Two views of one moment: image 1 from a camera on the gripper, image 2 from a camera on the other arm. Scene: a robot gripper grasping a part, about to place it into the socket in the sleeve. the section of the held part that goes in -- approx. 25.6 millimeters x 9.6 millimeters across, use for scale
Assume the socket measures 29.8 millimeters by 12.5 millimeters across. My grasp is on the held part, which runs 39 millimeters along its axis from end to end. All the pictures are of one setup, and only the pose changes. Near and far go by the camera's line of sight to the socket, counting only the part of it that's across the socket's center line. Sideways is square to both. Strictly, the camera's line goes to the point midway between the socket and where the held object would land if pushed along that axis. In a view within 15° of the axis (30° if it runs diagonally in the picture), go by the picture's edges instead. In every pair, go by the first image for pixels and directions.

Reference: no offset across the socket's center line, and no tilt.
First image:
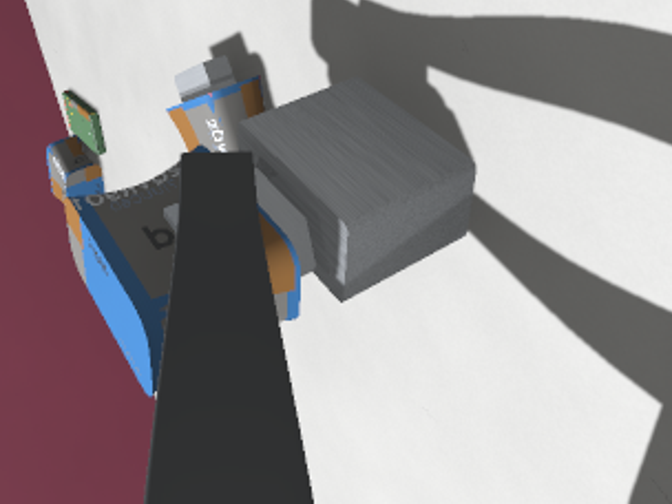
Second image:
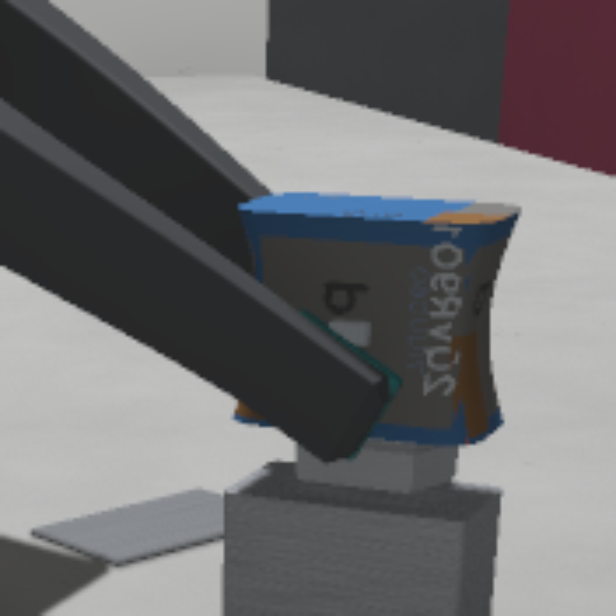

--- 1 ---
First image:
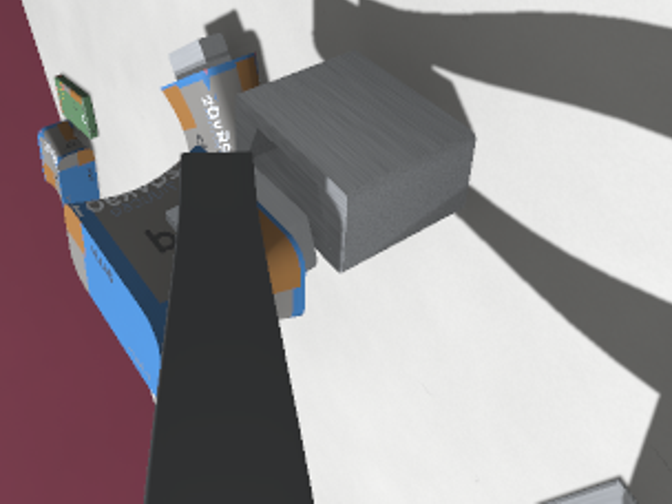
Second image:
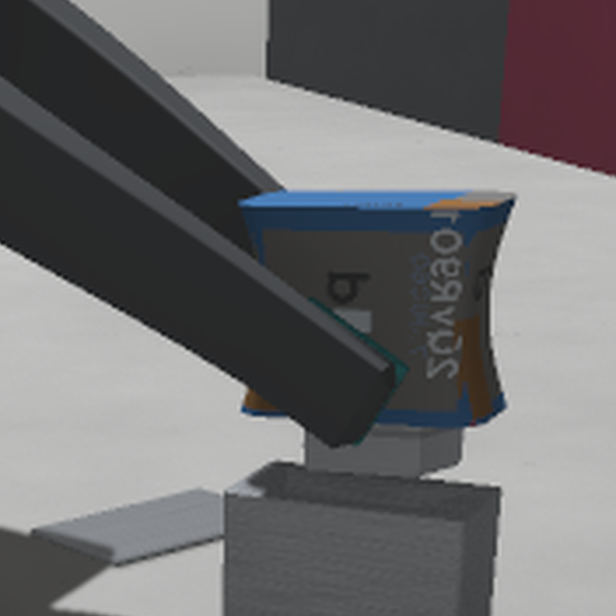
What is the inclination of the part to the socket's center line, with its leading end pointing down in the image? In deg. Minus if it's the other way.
-2

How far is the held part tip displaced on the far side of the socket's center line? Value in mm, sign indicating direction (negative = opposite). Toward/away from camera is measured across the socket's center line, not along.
3.9

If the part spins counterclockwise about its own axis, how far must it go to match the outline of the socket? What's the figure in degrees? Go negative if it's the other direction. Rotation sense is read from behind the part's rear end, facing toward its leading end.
-1

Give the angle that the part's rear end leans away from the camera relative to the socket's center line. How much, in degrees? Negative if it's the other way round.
-1

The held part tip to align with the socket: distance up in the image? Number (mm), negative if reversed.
4.6

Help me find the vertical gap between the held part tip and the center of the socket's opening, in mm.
1.9 mm
